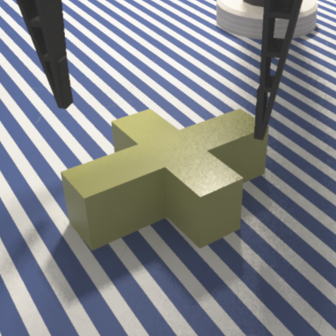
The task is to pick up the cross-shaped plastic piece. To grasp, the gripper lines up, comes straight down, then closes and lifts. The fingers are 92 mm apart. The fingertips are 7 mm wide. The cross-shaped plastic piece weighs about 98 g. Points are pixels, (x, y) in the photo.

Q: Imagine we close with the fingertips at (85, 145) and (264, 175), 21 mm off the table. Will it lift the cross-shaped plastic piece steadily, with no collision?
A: Yes
